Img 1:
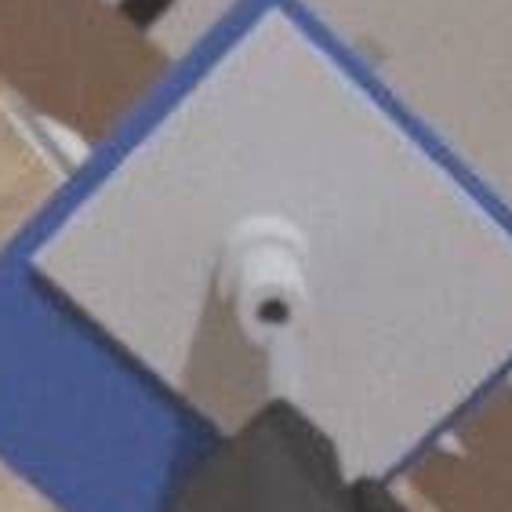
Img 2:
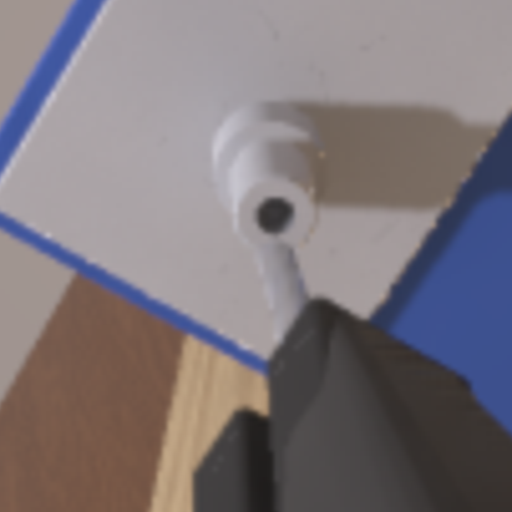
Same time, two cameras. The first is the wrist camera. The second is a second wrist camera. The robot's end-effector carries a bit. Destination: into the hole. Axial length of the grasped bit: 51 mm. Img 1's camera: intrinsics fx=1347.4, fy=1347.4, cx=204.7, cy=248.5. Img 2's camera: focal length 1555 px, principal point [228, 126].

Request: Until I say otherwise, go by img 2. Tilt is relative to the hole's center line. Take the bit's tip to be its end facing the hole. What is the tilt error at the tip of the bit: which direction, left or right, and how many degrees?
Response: Left, 4°
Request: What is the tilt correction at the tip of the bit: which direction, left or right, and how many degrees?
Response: Right, 4°
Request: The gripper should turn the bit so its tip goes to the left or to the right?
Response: So the tip goes to the right.
